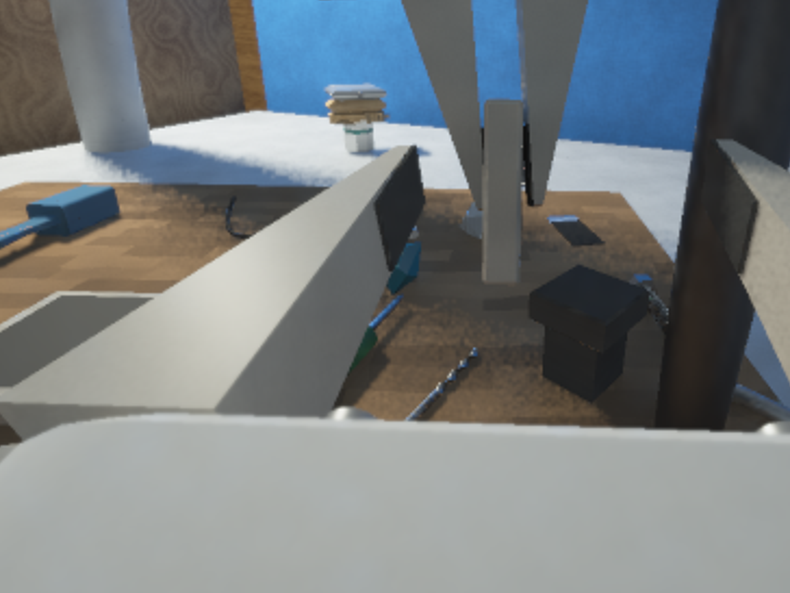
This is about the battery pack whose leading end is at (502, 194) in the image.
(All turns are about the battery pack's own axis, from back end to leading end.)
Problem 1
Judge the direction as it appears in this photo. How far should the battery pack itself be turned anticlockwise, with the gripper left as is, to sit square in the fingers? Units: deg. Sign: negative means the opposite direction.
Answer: 4.8

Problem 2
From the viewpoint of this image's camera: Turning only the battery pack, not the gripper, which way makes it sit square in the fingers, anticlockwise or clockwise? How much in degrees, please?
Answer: anticlockwise, 4.8°

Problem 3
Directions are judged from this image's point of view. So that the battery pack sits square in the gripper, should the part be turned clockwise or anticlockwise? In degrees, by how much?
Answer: anticlockwise, 4.8°

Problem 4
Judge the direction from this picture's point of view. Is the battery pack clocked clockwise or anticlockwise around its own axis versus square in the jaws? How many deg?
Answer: clockwise, 4.8°
